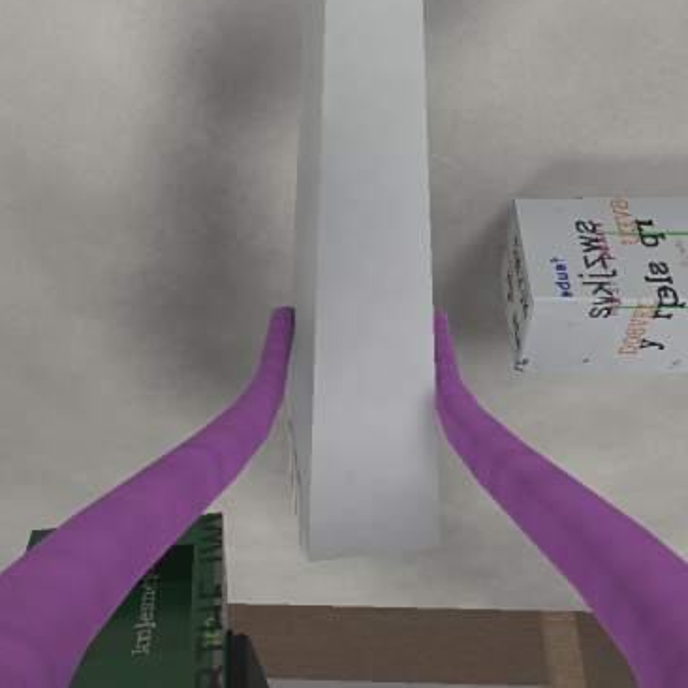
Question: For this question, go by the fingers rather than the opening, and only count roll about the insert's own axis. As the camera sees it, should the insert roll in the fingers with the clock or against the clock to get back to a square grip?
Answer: with the clock

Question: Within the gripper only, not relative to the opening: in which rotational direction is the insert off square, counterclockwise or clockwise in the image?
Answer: Counterclockwise

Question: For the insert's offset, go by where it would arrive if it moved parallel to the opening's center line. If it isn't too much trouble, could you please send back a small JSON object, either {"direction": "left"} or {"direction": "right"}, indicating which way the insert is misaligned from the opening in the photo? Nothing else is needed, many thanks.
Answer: {"direction": "right"}
